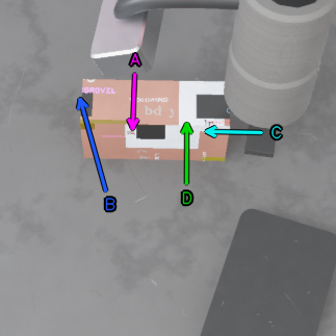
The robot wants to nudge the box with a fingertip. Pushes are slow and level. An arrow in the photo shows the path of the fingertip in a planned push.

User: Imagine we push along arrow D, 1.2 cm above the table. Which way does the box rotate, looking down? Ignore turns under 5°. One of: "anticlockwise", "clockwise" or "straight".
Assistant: anticlockwise

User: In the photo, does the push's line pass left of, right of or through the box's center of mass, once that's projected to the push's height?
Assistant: Right of it

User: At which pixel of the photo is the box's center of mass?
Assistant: [154, 120]

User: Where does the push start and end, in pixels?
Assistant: From [186, 183] to [186, 124]
